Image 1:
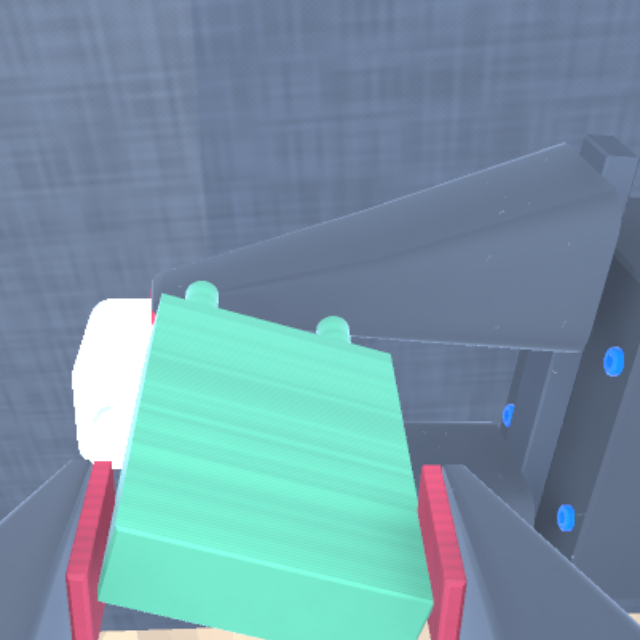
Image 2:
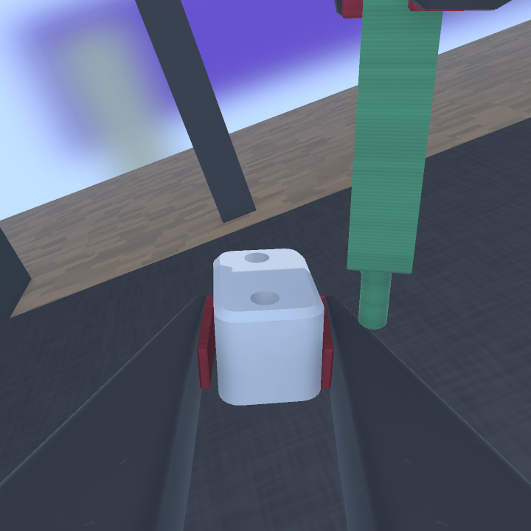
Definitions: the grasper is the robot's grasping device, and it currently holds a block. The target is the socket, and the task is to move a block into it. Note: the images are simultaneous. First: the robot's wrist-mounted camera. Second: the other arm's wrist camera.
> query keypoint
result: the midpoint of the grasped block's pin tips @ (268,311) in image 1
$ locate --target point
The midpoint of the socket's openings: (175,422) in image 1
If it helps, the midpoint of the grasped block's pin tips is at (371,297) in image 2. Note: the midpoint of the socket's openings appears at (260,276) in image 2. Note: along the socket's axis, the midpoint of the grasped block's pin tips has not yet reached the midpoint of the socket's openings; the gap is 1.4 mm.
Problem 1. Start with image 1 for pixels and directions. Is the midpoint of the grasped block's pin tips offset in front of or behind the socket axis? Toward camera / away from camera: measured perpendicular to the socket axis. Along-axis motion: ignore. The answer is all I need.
in front

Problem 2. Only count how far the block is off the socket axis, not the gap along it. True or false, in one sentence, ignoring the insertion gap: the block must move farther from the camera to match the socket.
True, it must move farther from the camera.

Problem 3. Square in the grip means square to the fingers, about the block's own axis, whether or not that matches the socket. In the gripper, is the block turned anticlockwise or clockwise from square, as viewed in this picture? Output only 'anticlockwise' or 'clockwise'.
clockwise

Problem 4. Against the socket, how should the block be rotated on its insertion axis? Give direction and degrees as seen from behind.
Anticlockwise 15.9°
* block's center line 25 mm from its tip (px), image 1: (267,387)
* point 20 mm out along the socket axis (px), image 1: (166,487)
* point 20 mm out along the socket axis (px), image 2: (259,196)
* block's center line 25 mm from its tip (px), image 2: (381,184)
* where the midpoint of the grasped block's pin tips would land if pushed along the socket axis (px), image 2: (371,302)
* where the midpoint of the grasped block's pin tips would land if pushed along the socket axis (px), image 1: (268,308)

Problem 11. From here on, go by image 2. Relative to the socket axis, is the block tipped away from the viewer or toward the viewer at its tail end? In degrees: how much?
0.0 degrees
